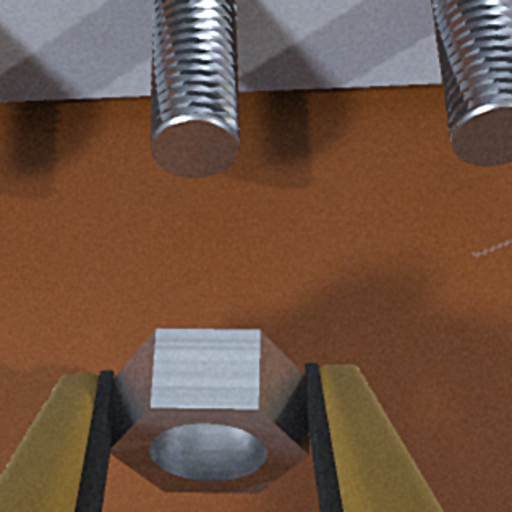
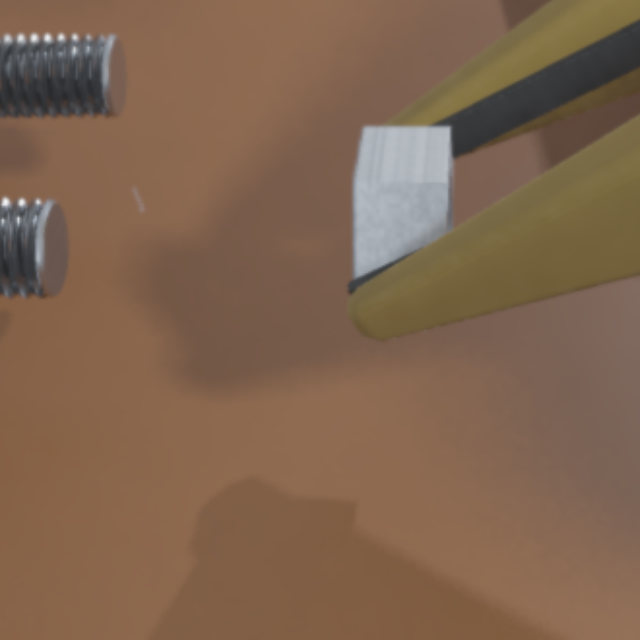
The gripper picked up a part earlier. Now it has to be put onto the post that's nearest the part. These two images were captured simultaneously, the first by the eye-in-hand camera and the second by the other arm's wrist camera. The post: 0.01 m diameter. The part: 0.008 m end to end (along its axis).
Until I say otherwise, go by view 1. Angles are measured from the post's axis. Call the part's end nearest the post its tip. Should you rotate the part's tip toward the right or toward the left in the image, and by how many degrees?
Toward the left, 2°
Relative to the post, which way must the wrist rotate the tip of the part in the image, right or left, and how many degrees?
Left, 2 degrees
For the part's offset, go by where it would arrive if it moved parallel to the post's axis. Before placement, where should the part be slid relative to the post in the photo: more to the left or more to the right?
It should be slid more to the left.
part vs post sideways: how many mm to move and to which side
1.7 mm, left
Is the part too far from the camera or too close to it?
Too close to the camera, by 2.0 mm.
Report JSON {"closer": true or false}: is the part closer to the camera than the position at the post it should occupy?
{"closer": true}
